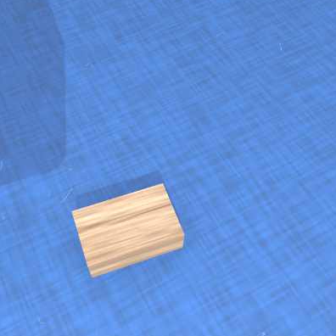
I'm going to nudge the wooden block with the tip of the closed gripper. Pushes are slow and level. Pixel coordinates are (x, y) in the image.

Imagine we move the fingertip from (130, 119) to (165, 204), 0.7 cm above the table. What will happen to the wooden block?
It slides, and turns clockwise by about 20° (seen from above).
